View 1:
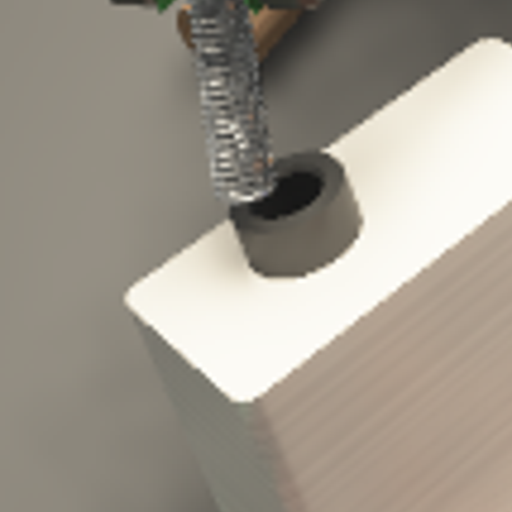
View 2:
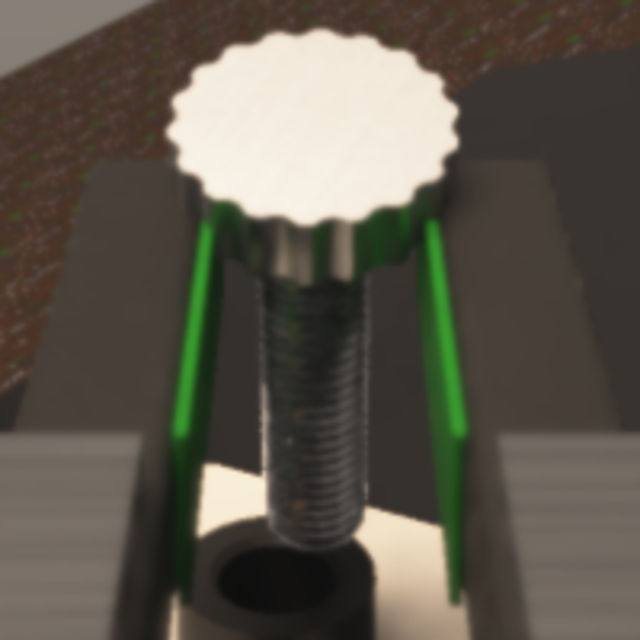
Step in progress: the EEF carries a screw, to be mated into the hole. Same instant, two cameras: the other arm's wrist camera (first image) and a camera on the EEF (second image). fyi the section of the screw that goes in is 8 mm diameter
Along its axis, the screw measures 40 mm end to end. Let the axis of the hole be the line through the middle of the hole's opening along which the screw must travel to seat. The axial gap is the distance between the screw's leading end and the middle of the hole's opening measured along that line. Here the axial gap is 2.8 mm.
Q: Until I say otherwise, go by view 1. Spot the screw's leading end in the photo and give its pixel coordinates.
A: [245, 192]

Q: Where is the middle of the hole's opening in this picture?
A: [286, 191]

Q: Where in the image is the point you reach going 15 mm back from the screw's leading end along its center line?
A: [228, 74]

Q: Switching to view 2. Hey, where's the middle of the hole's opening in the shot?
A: [276, 572]

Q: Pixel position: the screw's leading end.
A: [314, 513]

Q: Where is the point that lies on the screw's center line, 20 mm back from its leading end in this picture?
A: [314, 335]

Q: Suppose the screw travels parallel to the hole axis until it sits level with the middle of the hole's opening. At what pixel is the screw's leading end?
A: [314, 543]

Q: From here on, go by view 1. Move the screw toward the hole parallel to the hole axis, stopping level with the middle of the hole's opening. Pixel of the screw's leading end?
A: [252, 210]

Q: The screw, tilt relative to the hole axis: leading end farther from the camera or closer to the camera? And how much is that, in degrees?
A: 13° closer

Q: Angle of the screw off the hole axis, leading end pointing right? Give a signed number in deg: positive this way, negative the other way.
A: -13

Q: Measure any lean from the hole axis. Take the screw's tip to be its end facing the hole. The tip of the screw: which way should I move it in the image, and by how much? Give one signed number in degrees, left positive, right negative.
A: -13°

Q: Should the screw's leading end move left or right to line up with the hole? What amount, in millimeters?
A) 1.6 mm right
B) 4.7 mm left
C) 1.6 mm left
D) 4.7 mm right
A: D

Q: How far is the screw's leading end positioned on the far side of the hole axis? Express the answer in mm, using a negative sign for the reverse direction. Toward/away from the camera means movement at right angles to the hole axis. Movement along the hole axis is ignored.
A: -0.6

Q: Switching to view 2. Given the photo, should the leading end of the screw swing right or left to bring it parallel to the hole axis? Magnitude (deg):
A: 1° left
